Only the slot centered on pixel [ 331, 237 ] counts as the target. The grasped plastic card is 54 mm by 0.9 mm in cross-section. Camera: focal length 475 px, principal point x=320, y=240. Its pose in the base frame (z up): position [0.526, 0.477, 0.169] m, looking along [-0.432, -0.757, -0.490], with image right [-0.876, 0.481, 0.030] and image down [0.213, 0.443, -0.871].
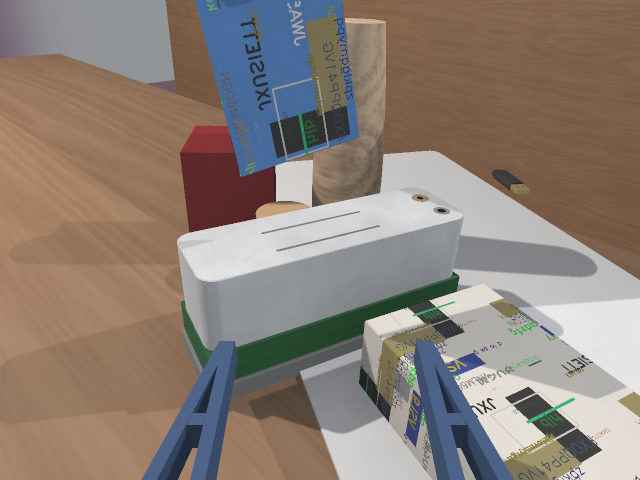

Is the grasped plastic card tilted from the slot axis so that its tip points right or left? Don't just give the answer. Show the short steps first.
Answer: Tip at x=302, y=156
50 mm back along its center line: x=277, y=21
If it were straight, that would be at x=304, y=19
The difference has a component of 26.9 px left
At about 2.84 px/mm, that's 26.9 / 2.84 = 9.5 mm
Its rear end leans asin(9.5 / 50) = 11° that way, so its tip points right
Answer: right
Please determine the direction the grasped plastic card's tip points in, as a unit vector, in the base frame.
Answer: [-0.16, 0.10, -0.98]
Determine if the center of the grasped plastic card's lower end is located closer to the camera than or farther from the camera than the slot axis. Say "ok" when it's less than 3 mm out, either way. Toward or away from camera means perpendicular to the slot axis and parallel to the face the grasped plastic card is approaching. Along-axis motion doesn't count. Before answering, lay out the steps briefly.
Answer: Tip at x=302, y=156, slot at x=331, y=237
Gap along the axis ≈ 41.5 mm
Pushed straight in, it lands at x=301, y=245
Its miss has a component of 8.6 px closer to the camera
Scale that way ≈ 1.09 px/mm
Offset = 8.6 / 1.09 = 7.9 mm
Answer: closer
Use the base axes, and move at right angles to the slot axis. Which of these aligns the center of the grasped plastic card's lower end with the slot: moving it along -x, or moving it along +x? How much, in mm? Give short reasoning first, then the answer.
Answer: Move right ≈ 13.2 mm, along [-0.87, 0.49, 0.00]
Move farther from the camera ≈ 7.9 mm, along [-0.49, -0.87, 0.00]
x: 13.2 × -0.87 + 7.9 × -0.49 = -15.4 mm
Answer: -x, 15.4 mm
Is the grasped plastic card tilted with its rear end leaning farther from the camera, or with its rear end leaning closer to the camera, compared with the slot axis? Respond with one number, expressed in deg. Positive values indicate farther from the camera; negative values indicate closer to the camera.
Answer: 0
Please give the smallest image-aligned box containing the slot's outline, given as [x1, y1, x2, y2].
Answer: [277, 225, 379, 251]
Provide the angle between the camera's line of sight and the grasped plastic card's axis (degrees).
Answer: 72 deg
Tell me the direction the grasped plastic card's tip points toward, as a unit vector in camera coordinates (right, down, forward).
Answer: [0.16, 0.86, 0.48]
